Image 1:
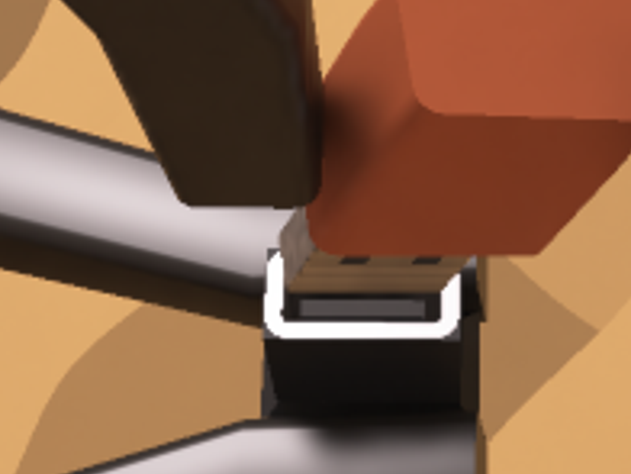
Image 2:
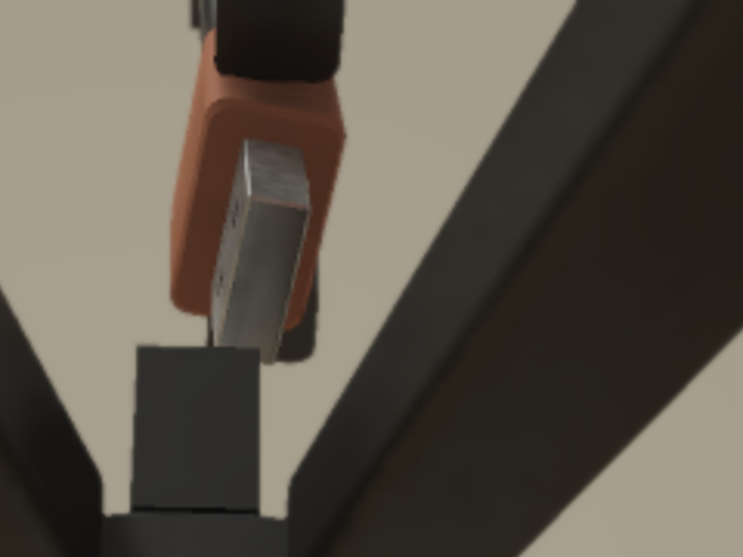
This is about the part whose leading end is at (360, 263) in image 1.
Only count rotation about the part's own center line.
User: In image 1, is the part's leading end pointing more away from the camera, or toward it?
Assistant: away

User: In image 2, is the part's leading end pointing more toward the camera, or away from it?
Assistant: toward

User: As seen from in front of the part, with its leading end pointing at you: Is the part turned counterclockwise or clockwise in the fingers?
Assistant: clockwise
